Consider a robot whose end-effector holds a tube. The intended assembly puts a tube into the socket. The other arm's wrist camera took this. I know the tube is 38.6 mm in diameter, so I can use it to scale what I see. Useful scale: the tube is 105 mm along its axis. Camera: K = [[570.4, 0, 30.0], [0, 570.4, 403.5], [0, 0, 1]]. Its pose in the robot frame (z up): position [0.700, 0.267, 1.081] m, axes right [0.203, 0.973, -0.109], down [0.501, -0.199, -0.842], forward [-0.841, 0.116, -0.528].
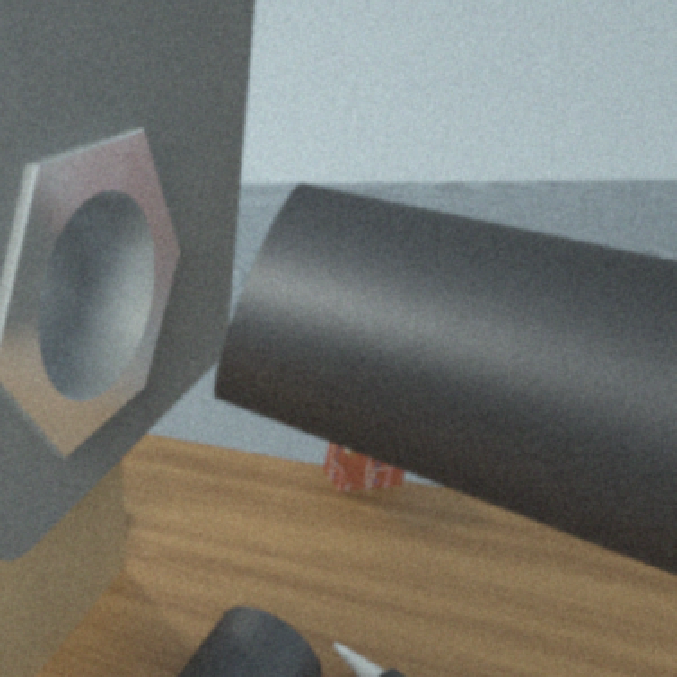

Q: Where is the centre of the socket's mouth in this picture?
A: (103, 300)

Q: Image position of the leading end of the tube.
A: (260, 297)

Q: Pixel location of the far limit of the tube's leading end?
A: (274, 300)

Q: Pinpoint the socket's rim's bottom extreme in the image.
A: (84, 401)

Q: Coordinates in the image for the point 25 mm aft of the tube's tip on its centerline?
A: (418, 344)

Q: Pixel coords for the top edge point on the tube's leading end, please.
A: (305, 185)

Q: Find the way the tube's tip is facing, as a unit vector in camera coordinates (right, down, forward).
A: [-0.83, -0.38, 0.42]

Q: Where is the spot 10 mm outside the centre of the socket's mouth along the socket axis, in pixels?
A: (147, 309)

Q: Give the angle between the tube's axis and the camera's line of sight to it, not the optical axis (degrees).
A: 82 degrees

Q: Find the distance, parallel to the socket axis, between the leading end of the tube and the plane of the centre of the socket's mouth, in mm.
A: 28.4 mm

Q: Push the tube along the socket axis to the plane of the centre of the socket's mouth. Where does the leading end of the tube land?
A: (120, 276)

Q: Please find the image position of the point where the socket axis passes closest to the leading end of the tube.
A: (243, 327)

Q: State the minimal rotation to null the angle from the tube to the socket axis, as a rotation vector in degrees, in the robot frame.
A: [7, -8, -5]

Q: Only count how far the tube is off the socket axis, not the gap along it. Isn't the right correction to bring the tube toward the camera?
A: Yes

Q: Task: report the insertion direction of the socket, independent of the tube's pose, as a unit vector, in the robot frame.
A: [-0.78, -0.63, 0.00]

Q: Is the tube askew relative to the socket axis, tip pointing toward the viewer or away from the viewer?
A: Toward

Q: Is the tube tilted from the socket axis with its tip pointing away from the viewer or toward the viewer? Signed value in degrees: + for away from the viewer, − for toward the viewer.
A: -9

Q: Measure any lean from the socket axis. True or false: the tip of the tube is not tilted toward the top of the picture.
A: False

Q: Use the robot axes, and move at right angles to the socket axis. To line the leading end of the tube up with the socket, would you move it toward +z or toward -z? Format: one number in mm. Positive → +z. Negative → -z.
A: -2.8
